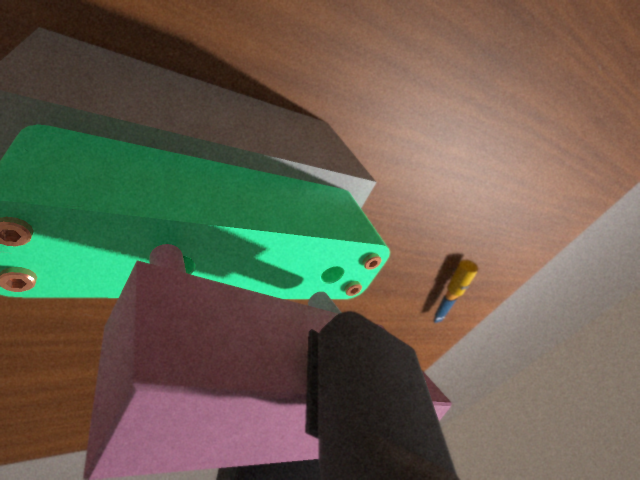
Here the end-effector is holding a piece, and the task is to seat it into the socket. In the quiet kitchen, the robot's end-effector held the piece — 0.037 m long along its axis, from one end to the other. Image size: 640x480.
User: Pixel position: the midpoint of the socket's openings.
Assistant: [264, 271]
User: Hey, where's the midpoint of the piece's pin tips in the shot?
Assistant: [253, 280]
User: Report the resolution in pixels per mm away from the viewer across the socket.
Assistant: 2.8
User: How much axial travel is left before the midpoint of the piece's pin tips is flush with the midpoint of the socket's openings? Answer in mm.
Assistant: 3.1 mm
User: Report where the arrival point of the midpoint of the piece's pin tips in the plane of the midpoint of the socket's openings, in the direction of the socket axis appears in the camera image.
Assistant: [250, 270]
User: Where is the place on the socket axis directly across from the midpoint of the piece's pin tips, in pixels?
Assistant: [267, 281]
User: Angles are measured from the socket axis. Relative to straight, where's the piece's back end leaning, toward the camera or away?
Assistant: It's leaning toward the camera.
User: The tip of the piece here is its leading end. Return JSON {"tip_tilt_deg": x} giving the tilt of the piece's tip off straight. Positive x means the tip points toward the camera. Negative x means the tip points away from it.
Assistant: {"tip_tilt_deg": -14}
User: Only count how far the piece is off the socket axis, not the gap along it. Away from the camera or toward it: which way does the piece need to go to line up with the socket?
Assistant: away
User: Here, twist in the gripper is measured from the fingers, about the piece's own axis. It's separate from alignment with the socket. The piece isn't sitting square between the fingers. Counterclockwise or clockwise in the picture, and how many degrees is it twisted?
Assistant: Counterclockwise, 2°
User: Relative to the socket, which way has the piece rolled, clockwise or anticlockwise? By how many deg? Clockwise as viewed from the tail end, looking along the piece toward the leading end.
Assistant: 15° clockwise
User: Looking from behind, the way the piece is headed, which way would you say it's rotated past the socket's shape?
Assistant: Clockwise.
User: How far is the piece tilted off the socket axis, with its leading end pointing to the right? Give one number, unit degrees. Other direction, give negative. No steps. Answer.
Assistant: -8
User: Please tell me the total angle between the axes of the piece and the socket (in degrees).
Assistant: 16
